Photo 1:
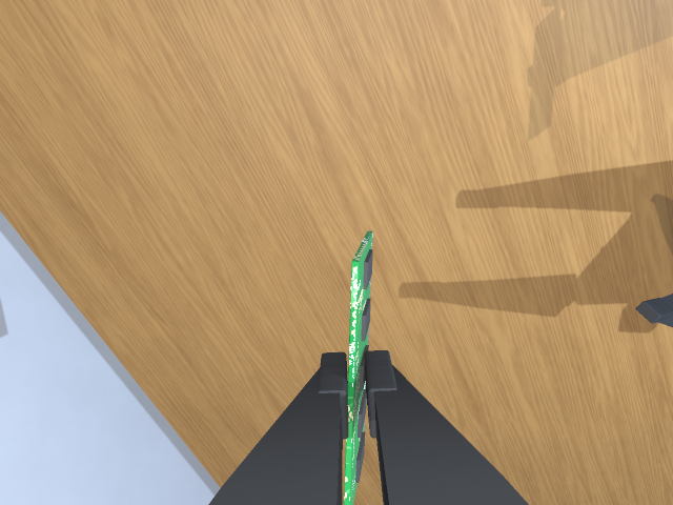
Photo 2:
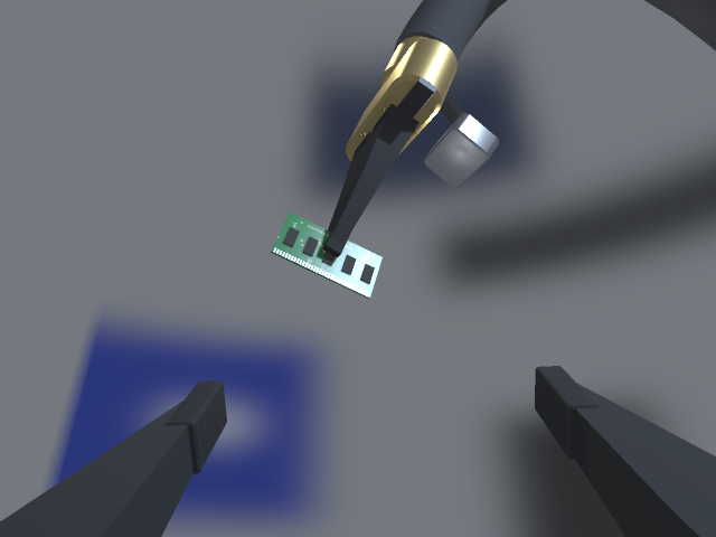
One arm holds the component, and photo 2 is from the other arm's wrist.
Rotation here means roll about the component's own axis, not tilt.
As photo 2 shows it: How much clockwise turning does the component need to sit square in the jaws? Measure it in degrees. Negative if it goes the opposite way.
4.5

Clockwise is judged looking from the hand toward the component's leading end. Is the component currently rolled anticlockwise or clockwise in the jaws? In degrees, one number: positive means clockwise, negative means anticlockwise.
4.5
